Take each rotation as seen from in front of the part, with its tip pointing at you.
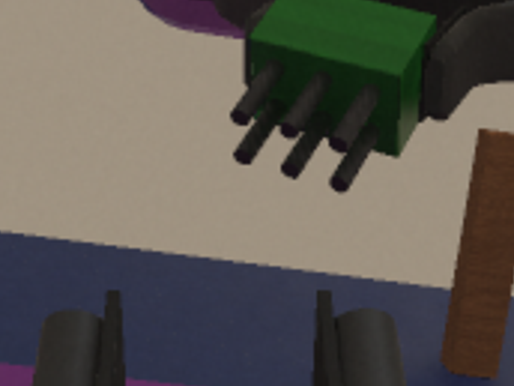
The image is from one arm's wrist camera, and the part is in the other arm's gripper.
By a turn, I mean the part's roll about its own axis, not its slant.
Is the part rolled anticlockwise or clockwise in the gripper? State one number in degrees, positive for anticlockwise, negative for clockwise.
-4
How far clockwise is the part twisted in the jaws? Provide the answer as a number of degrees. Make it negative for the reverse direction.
4
